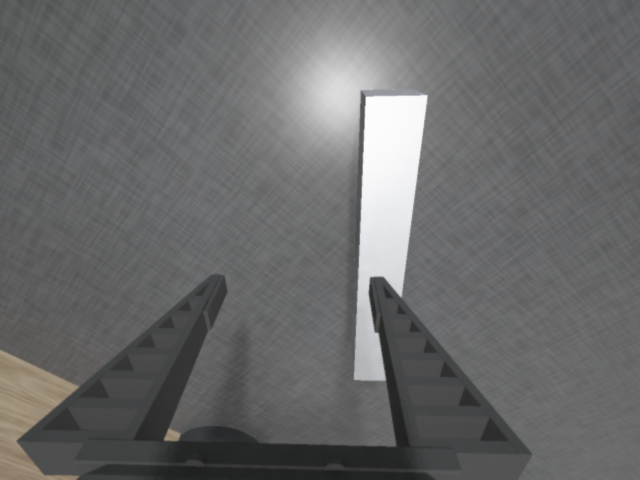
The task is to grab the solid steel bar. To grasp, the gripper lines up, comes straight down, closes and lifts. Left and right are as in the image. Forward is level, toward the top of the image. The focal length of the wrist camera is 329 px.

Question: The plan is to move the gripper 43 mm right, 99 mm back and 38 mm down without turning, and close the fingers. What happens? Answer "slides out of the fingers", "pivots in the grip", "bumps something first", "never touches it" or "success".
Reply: pivots in the grip

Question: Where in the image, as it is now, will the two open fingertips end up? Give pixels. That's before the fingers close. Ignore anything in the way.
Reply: (317, 359) and (412, 361)

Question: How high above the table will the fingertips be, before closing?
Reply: 16 mm

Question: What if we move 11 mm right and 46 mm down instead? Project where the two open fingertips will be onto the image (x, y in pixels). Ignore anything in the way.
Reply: (264, 237) and (379, 238)

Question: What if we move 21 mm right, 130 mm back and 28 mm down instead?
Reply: (287, 397) and (379, 399)

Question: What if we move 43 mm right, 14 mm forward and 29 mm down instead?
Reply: (316, 231) and (446, 233)

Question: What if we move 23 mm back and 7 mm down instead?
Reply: (235, 309) and (364, 311)
